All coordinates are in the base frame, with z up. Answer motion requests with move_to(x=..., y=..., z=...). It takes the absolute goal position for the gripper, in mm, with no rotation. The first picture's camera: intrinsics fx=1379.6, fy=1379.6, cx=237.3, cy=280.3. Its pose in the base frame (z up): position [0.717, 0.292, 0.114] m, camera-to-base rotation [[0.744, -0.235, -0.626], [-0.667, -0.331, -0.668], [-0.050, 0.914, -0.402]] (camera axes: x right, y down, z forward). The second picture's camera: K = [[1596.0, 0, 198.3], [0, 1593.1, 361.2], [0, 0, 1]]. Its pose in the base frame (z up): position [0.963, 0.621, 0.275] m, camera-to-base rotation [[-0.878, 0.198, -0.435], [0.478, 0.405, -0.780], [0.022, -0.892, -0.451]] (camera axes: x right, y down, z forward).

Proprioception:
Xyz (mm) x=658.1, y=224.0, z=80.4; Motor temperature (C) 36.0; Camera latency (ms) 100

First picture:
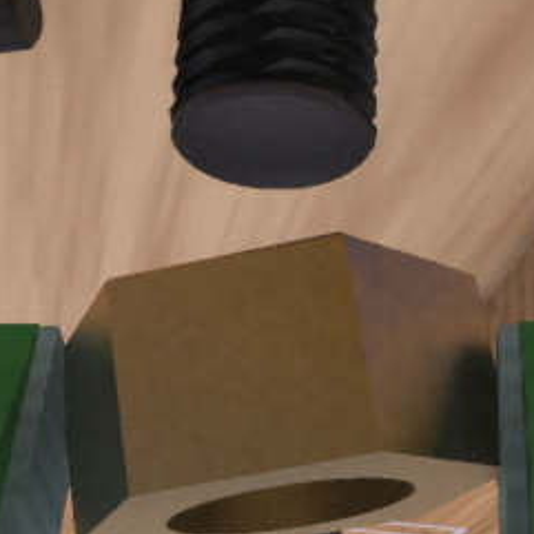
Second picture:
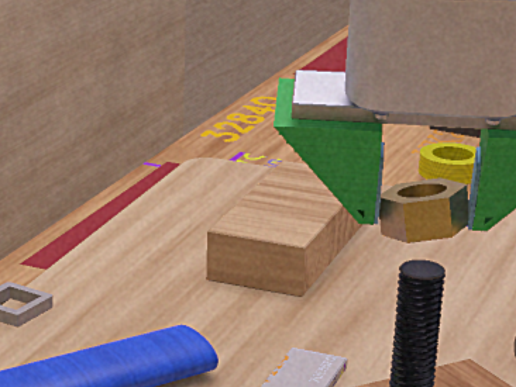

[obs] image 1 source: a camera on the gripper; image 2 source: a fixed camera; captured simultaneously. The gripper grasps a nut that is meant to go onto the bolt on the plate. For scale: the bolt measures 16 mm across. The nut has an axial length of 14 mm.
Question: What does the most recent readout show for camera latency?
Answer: 100 ms
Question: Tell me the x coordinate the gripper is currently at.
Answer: 658.1
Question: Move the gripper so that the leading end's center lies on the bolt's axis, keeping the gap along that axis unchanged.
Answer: move_to(x=656.0, y=221.4, z=80.4)
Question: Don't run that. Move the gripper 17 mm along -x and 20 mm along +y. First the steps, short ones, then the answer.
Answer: Now at x=658.1, y=224.0, z=80.4
Move by x=-17.0, y=20.0, z=0.0
x: 658.1 - 17.0 = 641.1
y: 224.0 + 20.0 = 244.0
z: 80.4 + 0.0 = 80.4
So: move_to(x=641.1, y=244.0, z=80.4)
